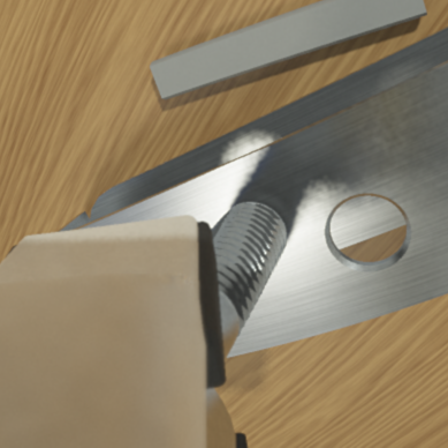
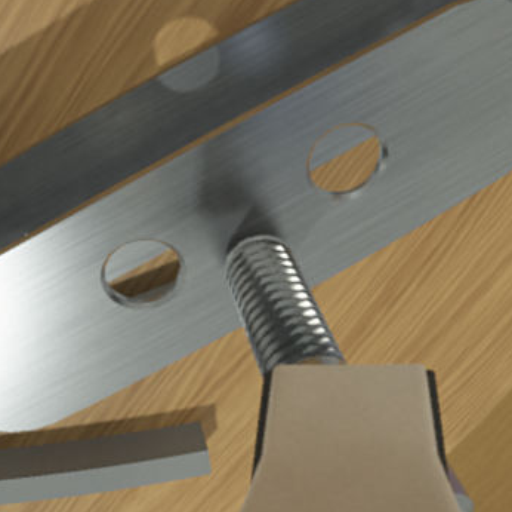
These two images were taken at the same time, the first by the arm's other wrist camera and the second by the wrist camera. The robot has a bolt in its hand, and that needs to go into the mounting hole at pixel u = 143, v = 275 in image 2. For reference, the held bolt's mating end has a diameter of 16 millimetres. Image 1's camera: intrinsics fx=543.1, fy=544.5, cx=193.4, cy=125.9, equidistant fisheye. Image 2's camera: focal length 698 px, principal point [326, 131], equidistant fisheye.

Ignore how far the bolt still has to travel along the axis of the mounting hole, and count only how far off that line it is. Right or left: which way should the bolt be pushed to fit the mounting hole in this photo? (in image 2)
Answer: It should be pushed to the left.

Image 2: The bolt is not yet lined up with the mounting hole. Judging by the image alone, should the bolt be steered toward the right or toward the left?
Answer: Toward the left

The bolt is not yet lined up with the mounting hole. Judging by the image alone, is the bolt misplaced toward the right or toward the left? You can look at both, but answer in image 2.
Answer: Toward the right

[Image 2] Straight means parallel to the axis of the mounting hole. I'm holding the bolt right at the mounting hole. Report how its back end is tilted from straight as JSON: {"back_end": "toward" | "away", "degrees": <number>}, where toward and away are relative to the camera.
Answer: {"back_end": "away", "degrees": 4}

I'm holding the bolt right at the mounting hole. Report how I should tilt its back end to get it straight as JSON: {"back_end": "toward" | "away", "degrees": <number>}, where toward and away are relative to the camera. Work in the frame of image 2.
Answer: {"back_end": "toward", "degrees": 4}

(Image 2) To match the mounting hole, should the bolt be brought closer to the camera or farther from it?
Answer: Closer
